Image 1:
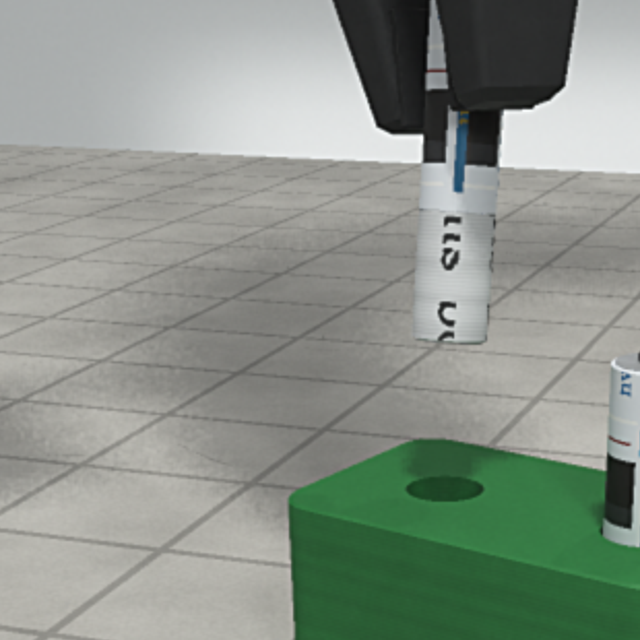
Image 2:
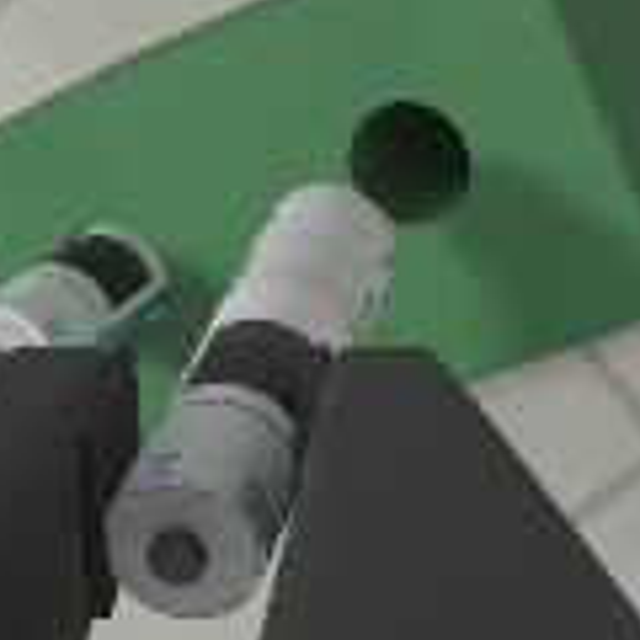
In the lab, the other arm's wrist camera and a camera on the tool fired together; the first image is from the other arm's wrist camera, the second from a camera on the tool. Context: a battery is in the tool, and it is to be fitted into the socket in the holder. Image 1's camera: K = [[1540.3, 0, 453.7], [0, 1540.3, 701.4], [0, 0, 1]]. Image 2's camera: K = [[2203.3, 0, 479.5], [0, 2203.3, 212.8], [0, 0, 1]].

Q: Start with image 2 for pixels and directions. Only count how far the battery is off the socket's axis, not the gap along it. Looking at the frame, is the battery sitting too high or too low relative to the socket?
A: Too low
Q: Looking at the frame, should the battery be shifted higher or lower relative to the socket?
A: Higher
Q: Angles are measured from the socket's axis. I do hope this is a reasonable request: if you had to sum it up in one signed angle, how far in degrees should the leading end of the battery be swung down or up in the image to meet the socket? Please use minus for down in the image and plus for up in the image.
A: -8°
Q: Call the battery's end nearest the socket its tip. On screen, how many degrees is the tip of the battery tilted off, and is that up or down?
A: 8°, up
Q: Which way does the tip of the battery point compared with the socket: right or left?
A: Left
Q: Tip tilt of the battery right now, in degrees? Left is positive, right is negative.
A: +6°
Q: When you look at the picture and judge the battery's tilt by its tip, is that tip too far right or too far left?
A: The tip is too far left.
